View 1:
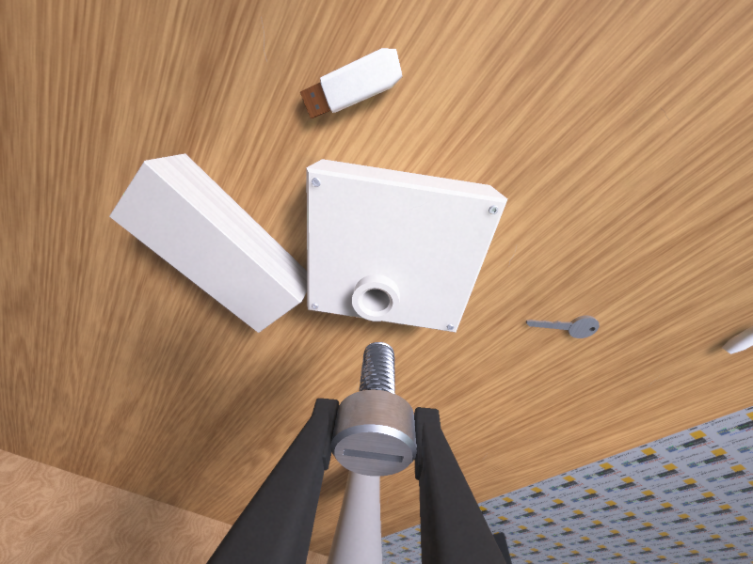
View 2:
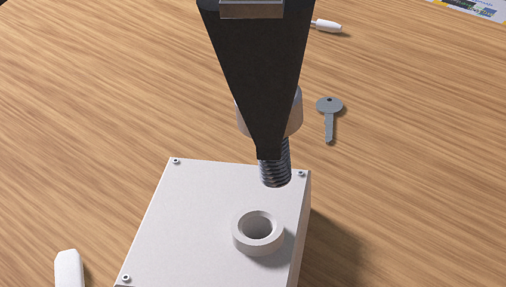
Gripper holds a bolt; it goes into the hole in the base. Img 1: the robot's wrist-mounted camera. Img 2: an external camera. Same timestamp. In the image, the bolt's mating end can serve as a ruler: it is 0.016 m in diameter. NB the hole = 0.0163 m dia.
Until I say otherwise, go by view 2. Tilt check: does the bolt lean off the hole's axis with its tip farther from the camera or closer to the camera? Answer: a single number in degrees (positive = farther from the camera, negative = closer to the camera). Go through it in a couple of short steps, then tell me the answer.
If it were straight, the bolt would be seen about 46° from end-on
It's seen about 48° from end-on
Its tail end leans 48 - 46 = 2° farther from the camera, so its tip points closer to the camera
Answer: -2
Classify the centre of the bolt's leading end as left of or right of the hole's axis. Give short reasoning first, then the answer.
Tip at (275, 178), hole at (257, 224)
Gap along the axis ≈ 29.5 mm
Pushed straight in, it lands at (277, 218)
Its miss has a component of 20.8 px right
Scale that way ≈ 1.92 px/mm
Offset = 20.8 / 1.92 = 10.8 mm
Answer: Right
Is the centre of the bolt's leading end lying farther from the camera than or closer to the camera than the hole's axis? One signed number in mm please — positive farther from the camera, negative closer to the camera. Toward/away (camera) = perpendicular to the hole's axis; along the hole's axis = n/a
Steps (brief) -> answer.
View 2: tip at (275, 178), hole at (257, 224)
View 1: tip at (379, 352), hole at (375, 302)
Let g be the gap along the axis, d the offset away from view 2's camera, and s the offset to the right in view 2
s ≈ 10.8 mm
In view 2 it looks 22.1 mm out along the axis: 0.67 g + 0.74 d - 0.02 s = 22.1
In view 1 it looks 5.5 mm across the axis (right is positive): 0.98 d + 0.2 s = 5.5
Solving: g = 29.5 mm, d = 3.4 mm
Answer: 3.4
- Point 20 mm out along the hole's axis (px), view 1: (372, 324)
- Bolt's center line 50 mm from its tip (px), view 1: (373, 452)
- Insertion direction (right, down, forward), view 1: [0.08, -0.54, 0.84]
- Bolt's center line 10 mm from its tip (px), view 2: (274, 162)
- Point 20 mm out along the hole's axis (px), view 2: (255, 197)
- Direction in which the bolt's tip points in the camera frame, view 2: [0.10, 0.78, 0.62]
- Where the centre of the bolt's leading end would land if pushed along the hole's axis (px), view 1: (382, 317)
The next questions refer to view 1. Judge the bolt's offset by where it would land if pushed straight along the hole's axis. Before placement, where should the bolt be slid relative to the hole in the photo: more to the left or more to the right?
It should be slid more to the left.
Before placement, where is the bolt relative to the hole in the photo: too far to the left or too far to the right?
It's too far to the right.
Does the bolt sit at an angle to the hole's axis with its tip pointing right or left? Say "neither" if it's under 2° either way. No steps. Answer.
neither
